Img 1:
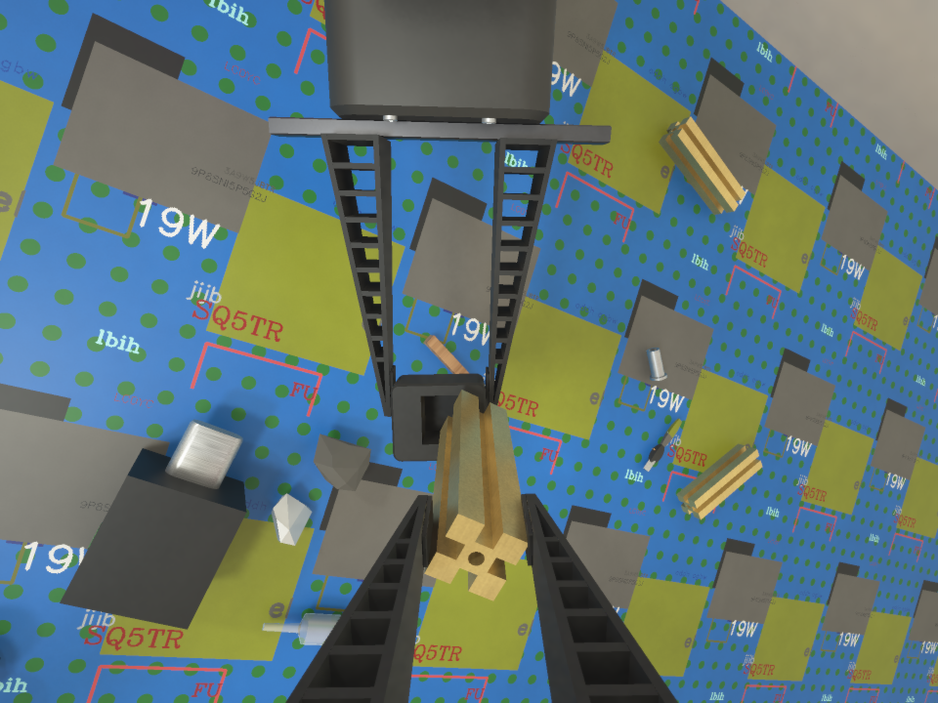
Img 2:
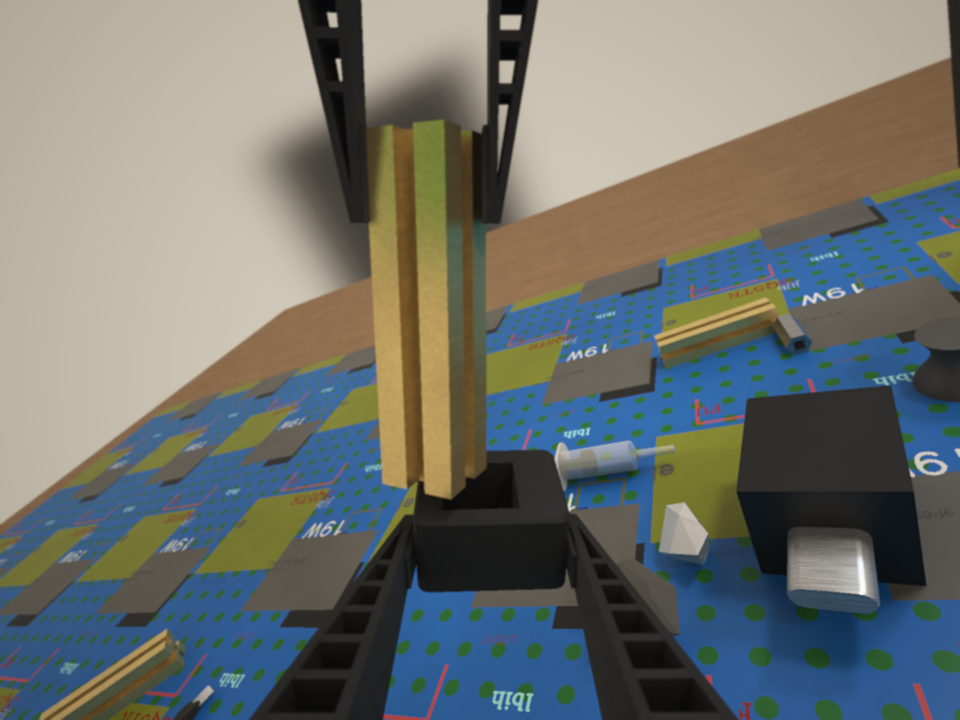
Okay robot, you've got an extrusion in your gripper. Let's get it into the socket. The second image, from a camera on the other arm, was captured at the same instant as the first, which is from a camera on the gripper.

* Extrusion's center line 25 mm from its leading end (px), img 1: [473, 449]
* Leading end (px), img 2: [436, 475]
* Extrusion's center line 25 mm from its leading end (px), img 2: [433, 384]
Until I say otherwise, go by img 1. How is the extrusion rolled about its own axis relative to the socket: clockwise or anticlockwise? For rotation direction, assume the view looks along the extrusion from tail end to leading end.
Clockwise
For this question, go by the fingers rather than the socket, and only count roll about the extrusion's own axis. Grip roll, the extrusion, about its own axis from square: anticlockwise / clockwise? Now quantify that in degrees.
27.2° clockwise
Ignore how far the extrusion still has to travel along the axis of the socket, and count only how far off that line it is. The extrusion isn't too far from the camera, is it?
No, it isn't.
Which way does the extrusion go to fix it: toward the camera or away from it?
Away from the camera, 1.3 mm.
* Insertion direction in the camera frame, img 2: [0.01, 0.92, 0.40]
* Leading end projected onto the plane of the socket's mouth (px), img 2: [436, 487]
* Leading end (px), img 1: [473, 420]
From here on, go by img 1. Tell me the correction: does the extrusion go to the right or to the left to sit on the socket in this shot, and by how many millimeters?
To the left, 10.9 millimeters
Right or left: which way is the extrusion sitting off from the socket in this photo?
right
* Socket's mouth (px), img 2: [477, 484]
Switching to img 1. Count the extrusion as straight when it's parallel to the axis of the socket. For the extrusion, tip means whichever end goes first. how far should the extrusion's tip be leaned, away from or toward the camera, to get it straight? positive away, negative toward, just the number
+9.4°
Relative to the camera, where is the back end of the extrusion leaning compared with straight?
Away from the camera
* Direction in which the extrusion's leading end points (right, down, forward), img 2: [0.00, 0.97, 0.24]
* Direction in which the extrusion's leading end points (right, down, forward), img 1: [-0.01, -0.31, 0.95]
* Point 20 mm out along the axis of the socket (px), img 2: [476, 419]
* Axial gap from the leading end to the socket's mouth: 3.7 mm
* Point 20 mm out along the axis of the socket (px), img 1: [444, 433]
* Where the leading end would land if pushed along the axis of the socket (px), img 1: [473, 417]
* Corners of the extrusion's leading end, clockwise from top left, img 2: [382, 483], [423, 455], [486, 467], [451, 499]
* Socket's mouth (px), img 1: [446, 419]
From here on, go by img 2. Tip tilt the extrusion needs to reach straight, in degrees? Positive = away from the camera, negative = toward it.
+9.4°
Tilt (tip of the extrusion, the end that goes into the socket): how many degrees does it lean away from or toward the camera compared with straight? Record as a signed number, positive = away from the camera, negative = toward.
-9.4°
